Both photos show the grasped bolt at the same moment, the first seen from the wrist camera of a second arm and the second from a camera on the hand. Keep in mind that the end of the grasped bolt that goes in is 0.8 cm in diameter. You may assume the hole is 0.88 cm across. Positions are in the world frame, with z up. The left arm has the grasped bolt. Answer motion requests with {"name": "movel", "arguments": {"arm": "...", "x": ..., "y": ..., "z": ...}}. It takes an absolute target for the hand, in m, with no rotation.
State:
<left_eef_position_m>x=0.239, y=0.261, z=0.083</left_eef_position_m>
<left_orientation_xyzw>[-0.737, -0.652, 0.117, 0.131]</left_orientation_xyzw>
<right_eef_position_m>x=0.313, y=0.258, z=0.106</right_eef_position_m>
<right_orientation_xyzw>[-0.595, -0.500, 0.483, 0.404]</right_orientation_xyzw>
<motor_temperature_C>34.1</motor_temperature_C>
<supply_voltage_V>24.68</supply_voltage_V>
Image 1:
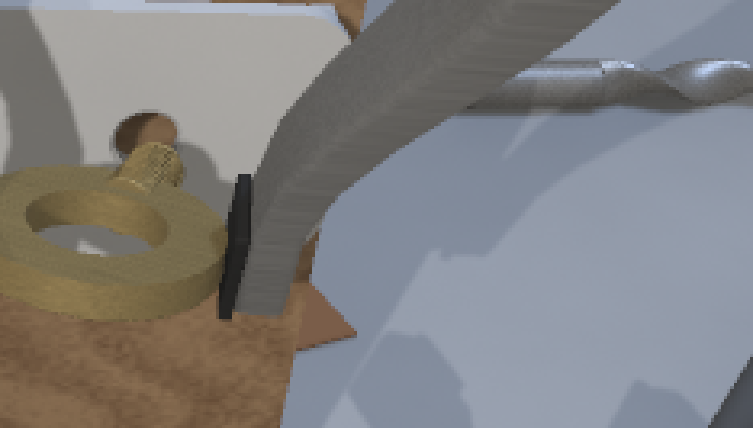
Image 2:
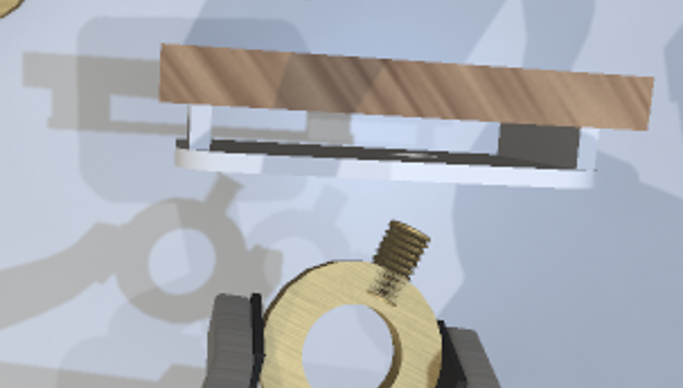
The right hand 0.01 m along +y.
{"name": "movel", "arguments": {"arm": "right", "x": 0.313, "y": 0.268, "z": 0.106}}
